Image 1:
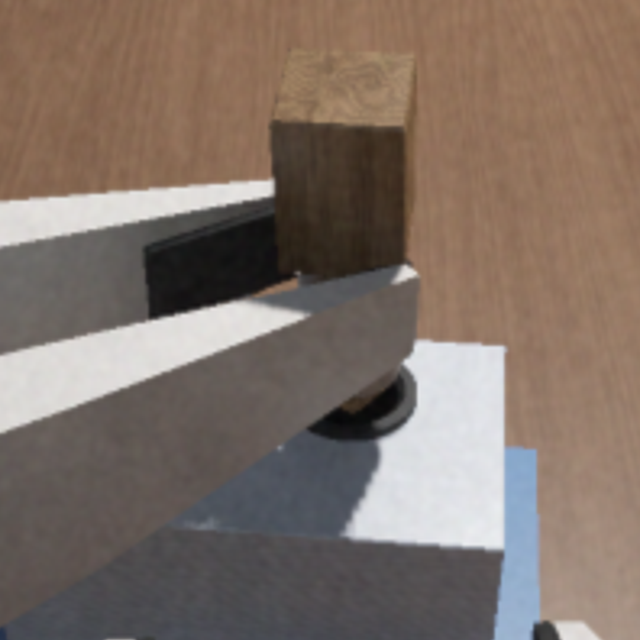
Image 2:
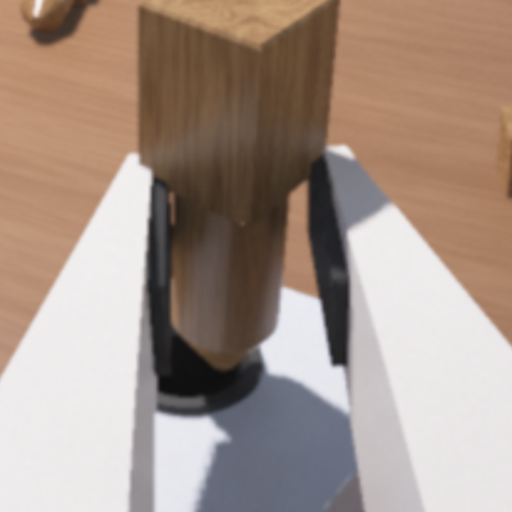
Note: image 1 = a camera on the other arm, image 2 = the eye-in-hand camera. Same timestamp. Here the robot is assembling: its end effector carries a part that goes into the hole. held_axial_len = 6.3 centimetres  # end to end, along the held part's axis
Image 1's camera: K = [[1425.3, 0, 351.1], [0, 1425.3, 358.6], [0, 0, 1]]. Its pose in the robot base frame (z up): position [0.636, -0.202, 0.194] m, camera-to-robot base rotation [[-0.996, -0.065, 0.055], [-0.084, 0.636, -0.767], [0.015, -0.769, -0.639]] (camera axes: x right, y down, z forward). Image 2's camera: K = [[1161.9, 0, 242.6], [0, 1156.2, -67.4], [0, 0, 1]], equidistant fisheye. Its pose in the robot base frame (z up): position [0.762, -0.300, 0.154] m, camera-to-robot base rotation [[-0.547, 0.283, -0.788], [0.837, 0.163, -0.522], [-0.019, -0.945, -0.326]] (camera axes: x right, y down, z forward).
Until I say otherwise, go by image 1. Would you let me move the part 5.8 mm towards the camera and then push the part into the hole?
Not yet. That move goes the wrong way. Swing the part's back end 5 deg away from the camera, pivoting on its leading end. Move the part 5.8 mm away from the camera. Then slide it straight in.
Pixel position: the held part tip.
(352, 403)
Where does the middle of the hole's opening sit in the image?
(351, 388)
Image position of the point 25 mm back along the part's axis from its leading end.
(349, 291)
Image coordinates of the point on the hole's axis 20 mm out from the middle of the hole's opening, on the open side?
(353, 294)
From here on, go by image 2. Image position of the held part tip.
(223, 361)
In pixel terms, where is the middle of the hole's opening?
(190, 359)
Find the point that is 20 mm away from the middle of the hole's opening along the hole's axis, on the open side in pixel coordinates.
(184, 256)
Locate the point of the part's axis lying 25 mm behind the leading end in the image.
(229, 235)
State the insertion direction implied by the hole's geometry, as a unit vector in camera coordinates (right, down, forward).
[0.02, 0.95, 0.33]
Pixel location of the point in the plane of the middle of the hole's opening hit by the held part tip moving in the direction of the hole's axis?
(223, 369)
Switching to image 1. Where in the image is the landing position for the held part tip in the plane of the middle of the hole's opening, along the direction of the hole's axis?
(352, 411)
